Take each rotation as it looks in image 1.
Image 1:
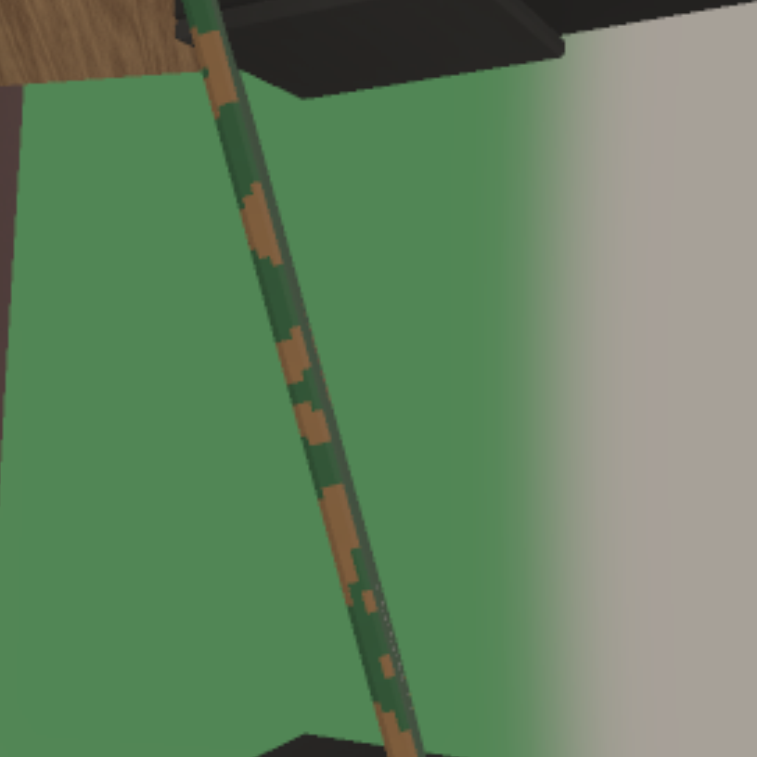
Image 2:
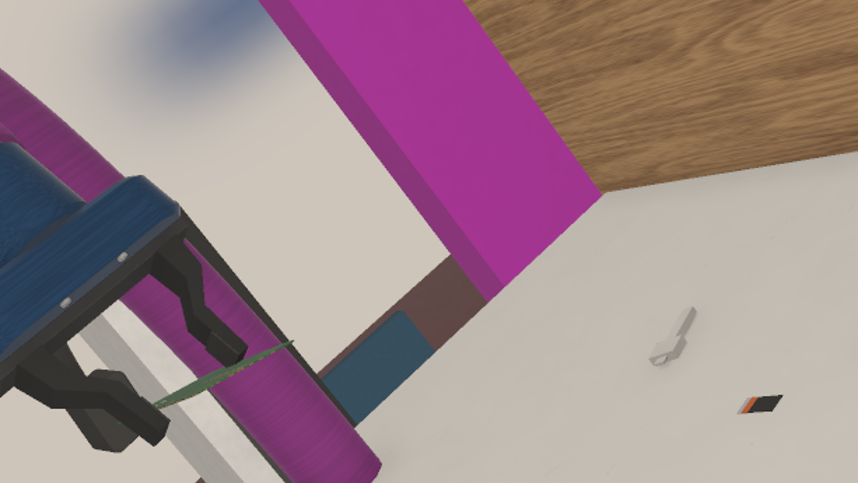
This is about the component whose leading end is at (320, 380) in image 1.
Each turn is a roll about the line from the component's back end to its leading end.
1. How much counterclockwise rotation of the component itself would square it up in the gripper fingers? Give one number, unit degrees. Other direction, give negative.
-15
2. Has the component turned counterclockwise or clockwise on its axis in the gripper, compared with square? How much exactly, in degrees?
15 deg counterclockwise
